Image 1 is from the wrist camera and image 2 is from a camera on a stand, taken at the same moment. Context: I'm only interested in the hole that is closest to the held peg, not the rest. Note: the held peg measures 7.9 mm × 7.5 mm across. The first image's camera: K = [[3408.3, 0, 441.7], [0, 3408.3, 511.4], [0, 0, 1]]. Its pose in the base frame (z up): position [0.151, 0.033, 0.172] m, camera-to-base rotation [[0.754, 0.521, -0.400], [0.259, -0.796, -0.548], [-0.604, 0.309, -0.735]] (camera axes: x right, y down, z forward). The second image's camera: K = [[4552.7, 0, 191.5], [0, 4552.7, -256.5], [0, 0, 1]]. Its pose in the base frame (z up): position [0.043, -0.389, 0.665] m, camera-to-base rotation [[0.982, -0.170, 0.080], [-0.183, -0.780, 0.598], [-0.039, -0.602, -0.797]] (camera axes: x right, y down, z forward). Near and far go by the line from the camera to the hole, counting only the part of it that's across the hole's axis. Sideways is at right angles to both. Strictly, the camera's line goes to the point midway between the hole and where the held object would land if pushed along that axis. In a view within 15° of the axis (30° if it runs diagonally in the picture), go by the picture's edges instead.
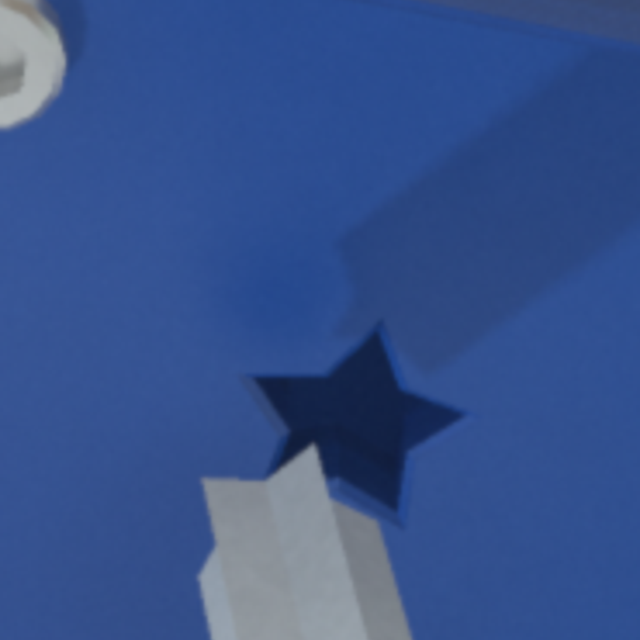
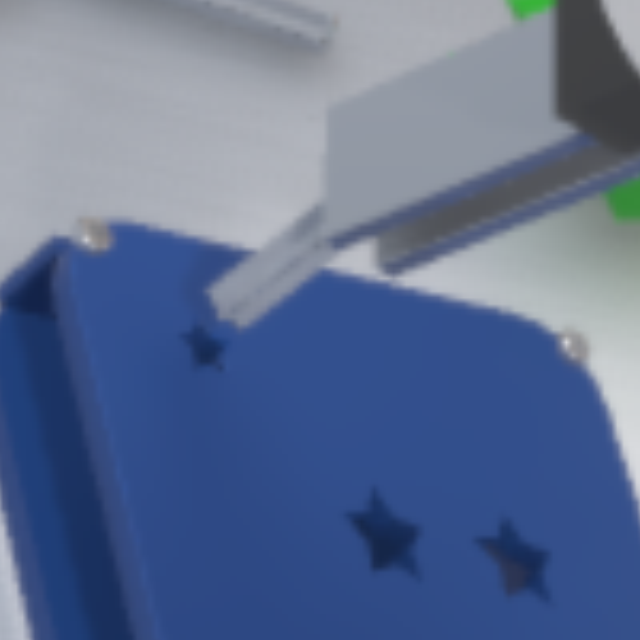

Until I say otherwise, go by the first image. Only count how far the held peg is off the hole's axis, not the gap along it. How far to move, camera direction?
1.4 mm away from the camera.
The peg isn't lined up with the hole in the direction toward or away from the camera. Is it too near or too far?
Too near
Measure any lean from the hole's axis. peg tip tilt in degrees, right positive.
-7
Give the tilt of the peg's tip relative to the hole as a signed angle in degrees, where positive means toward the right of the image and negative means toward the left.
-7°
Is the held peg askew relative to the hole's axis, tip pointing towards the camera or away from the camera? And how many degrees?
Away, 1 deg
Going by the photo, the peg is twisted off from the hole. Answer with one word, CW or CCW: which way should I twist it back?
CCW
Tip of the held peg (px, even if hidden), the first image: (278, 518)
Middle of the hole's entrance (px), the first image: (353, 430)
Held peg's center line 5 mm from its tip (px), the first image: (294, 583)
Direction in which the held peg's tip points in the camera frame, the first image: [-0.17, -0.53, 0.83]
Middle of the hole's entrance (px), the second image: (206, 346)
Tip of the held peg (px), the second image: (224, 308)
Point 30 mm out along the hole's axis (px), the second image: (331, 241)
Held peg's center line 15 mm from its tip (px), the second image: (293, 254)
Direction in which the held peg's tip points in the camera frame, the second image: [-0.68, 0.59, 0.43]
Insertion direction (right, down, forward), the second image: [-0.61, 0.59, 0.53]
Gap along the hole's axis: 8.9 mm
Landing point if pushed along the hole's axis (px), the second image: (187, 339)
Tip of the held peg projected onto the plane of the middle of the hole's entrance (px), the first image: (277, 406)
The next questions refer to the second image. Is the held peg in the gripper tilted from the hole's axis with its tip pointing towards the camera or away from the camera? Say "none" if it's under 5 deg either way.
Towards
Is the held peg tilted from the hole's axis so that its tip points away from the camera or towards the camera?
Towards
